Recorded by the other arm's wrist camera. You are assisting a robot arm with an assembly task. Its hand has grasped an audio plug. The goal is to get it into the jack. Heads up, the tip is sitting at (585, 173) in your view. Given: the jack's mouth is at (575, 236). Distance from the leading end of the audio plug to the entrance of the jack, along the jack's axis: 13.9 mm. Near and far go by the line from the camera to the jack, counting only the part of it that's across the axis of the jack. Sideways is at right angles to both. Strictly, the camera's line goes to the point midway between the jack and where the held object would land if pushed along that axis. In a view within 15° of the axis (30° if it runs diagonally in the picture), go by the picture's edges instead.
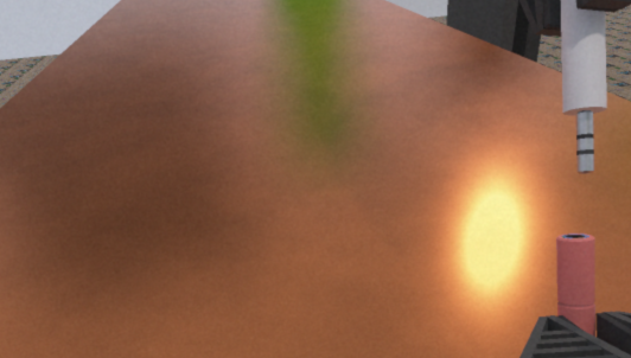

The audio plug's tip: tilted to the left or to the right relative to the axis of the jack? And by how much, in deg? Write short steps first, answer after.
Tip at (585, 173)
30 mm back along its center line: (583, 39)
If it were straight, that would be at (584, 34)
The difference has a component of 1.2 px to the left
At about 5.14 px/mm, that's 1.2 / 5.14 = 0.2 mm
Its rear end leans asin(0.2 / 30) = 0° that way
Final answer: 0°
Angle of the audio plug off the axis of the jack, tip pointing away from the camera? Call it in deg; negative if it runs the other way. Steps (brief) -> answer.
Tip at (585, 173)
30 mm back along its center line: (583, 39)
If it were straight, that would be at (584, 34)
The difference has a component of 3.5 px further from the camera
At about 0.77 px/mm, that's 3.5 / 0.77 = 4.5 mm
Its rear end leans asin(4.5 / 30) = 9° that way, so its tip points nearer to the camera
Final answer: -9
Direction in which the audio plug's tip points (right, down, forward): [0.03, 1.00, 0.02]
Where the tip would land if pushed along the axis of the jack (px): (586, 234)
